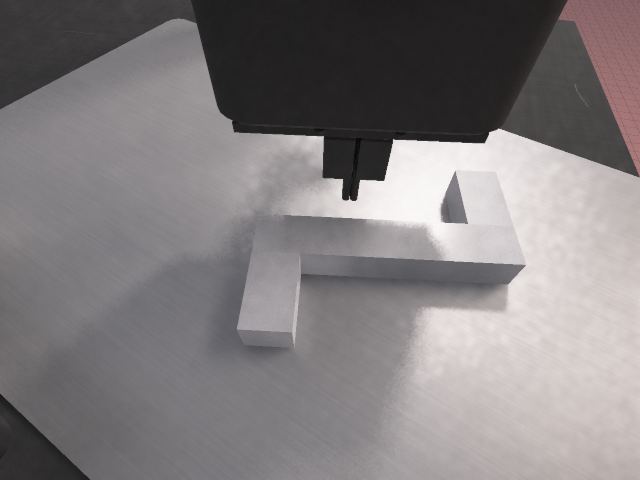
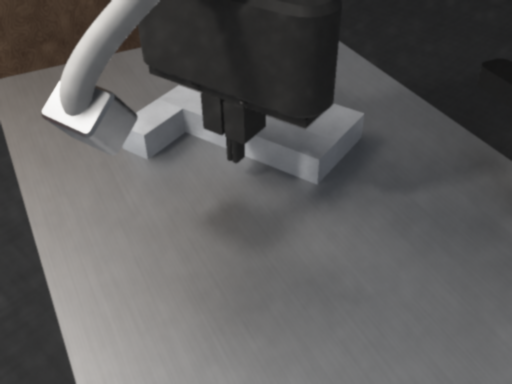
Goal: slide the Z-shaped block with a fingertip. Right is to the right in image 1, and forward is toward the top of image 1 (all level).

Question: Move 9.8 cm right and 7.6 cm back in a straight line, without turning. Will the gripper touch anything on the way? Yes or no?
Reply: Yes
